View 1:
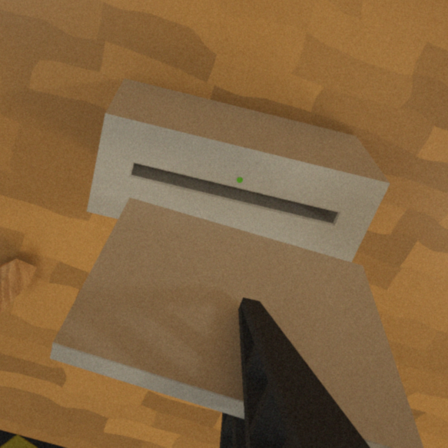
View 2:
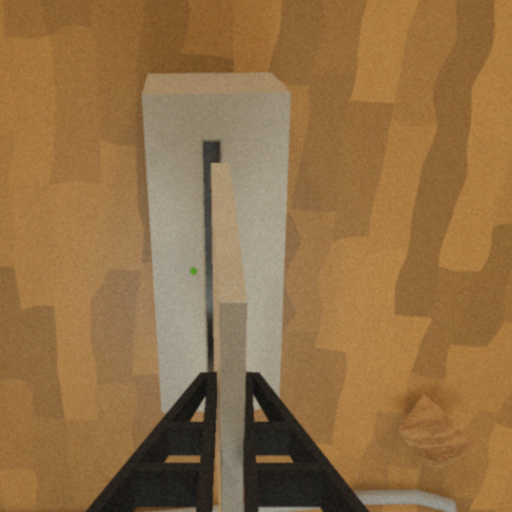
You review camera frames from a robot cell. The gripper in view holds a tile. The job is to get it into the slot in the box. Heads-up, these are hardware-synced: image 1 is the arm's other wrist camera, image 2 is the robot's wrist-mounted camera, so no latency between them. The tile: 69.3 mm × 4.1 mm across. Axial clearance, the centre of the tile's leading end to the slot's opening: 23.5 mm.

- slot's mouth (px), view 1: [234, 194]
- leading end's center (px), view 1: [242, 236]
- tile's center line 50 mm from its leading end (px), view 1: [235, 362]
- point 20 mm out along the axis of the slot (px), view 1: [238, 226]
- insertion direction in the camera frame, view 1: [0.07, -0.44, 0.90]
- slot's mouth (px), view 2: [213, 270]
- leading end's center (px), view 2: [221, 299]
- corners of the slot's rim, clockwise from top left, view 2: [202, 141], [220, 141], [222, 377], [208, 378]
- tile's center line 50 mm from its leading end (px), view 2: [229, 430]
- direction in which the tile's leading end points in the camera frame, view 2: [-0.05, -0.58, 0.81]
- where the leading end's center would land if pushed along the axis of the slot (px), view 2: [216, 265]
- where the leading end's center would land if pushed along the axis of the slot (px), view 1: [238, 197]

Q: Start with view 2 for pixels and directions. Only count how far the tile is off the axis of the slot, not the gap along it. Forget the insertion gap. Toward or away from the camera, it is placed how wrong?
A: Too much toward the camera

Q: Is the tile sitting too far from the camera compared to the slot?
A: No

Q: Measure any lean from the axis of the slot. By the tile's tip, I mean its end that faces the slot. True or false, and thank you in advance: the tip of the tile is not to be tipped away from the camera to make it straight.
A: False

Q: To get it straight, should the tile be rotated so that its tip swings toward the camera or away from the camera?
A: Away from the camera

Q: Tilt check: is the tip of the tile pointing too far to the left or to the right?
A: right

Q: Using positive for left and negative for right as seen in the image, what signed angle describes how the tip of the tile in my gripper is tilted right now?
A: -2°

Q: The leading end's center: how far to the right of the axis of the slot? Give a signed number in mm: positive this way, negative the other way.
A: 1

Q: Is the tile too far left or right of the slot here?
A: right

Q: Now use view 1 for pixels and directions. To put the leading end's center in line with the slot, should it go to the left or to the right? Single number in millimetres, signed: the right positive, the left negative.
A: -1

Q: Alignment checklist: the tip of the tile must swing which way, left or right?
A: left

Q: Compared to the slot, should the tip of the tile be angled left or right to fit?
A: Left.
